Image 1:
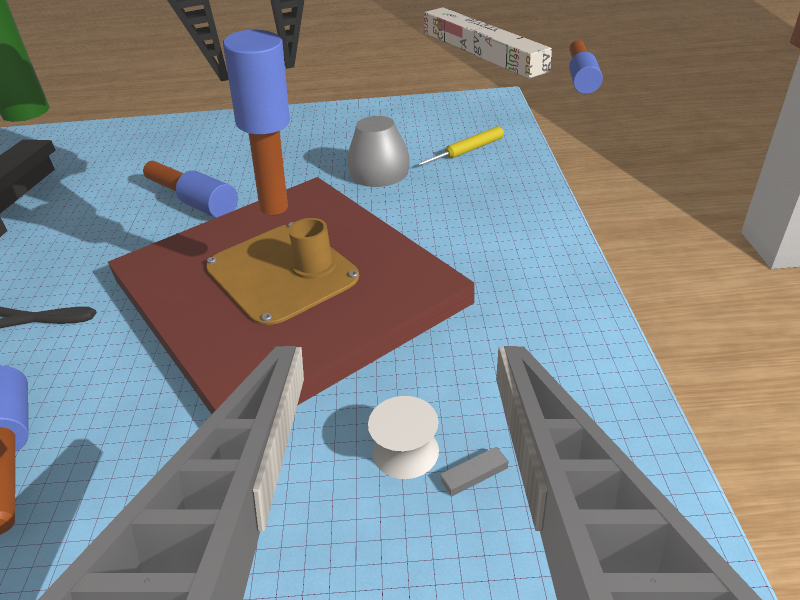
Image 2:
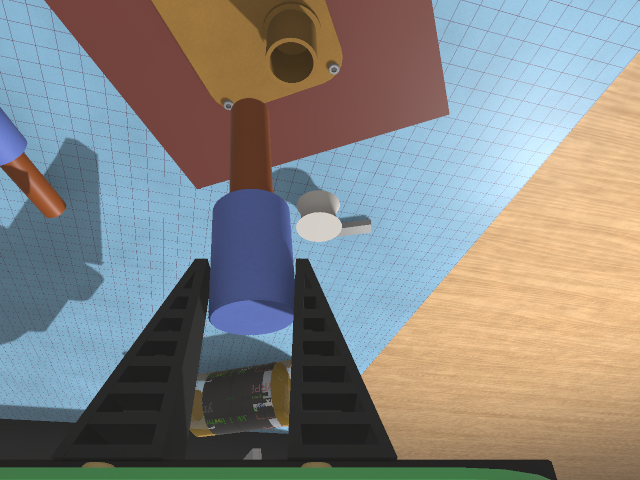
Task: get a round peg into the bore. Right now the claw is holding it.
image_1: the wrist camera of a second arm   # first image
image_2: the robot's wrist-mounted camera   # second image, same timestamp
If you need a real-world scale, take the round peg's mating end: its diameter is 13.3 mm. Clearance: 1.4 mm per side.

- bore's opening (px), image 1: (307, 228)
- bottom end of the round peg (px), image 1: (274, 209)
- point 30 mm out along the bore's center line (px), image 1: (298, 175)
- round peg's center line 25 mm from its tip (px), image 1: (268, 163)
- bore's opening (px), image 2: (291, 63)
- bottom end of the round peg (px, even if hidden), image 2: (249, 109)
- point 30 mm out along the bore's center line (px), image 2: (290, 113)
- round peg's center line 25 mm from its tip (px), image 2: (250, 162)
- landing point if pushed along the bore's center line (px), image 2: (253, 80)
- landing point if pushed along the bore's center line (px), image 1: (280, 241)
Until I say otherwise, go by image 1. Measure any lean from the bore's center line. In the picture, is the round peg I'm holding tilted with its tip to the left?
Yes
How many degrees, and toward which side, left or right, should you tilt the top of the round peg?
4 degrees, left
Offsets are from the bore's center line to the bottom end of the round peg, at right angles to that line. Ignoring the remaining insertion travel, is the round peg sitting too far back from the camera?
No.
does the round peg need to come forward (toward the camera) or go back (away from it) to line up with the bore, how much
back, 7.9 mm
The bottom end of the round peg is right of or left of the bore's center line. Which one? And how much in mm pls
14.2 mm left
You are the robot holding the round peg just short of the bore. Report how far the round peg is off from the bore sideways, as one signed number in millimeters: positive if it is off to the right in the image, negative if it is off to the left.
-14.2 mm
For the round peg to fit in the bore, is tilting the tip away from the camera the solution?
No
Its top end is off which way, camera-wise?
Toward the camera.
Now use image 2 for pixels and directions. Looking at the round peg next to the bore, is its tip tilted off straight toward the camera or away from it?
Its tip is tilted off toward the camera.
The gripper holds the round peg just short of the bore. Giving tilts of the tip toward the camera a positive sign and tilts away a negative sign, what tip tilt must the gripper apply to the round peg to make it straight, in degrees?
-5°
